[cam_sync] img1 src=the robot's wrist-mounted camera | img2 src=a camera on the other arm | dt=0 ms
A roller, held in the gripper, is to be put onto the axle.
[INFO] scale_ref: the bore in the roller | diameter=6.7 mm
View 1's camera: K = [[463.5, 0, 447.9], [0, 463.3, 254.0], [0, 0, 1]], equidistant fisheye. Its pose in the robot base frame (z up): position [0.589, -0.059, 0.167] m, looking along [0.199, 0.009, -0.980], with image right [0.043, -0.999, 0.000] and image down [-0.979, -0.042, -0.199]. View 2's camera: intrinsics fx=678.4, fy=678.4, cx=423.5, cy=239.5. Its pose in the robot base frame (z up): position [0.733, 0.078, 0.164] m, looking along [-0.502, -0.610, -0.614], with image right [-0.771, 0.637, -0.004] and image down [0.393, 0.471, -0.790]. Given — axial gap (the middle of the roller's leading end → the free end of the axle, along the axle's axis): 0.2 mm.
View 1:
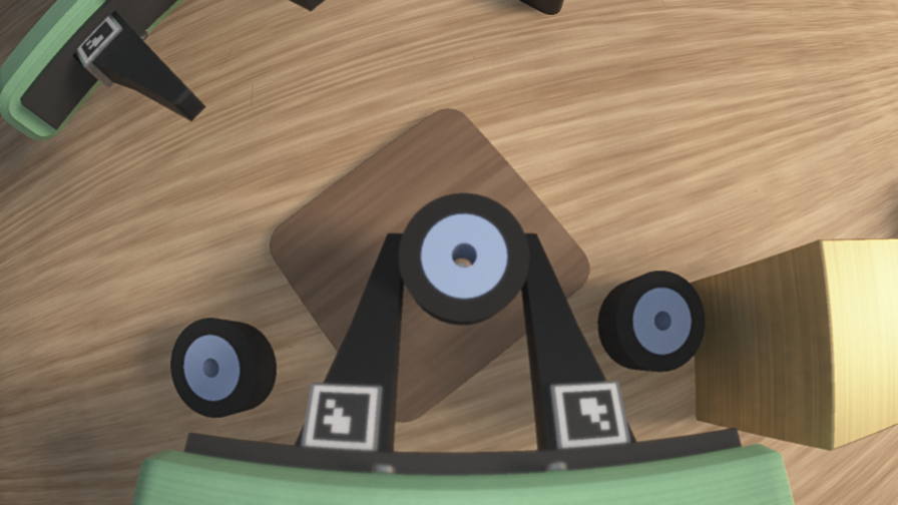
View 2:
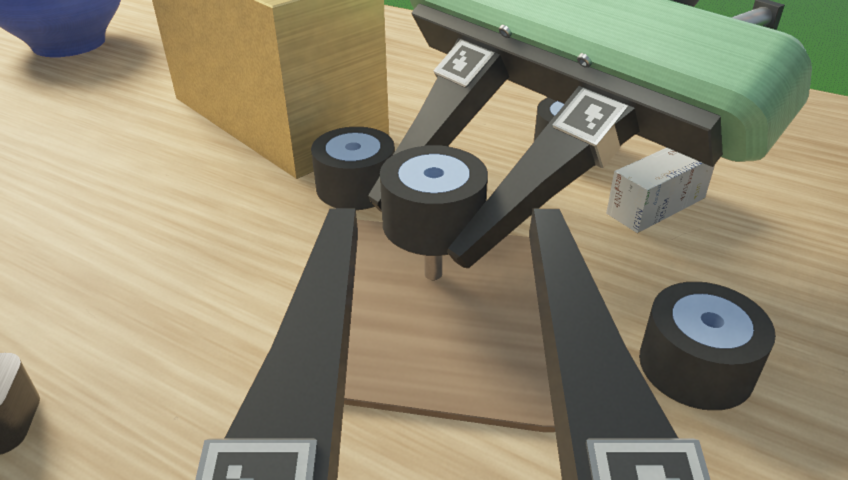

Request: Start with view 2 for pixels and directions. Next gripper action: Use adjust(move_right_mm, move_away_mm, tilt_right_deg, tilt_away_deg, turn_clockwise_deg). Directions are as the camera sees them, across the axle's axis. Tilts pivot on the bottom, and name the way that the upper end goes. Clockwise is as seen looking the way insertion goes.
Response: adjust(0.0, 0.0, 0, 0, 0)
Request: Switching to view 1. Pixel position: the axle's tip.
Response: (462, 269)
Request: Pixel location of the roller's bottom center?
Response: (462, 268)
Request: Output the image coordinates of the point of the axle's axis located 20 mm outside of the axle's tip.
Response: (464, 256)
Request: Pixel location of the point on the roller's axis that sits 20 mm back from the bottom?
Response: (464, 256)
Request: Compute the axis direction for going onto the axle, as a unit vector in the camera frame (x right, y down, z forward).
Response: [0.00, 0.20, 0.98]
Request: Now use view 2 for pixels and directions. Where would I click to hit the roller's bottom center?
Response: (433, 225)
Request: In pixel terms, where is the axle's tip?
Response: (433, 225)
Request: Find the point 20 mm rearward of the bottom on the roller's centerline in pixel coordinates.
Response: (433, 175)
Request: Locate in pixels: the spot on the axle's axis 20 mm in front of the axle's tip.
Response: (434, 175)
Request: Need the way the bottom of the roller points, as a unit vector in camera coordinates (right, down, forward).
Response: [0.01, 0.79, 0.61]
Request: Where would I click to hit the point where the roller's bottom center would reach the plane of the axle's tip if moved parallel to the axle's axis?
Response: (433, 225)
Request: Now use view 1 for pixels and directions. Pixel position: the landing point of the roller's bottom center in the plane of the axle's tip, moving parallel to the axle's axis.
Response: (462, 269)
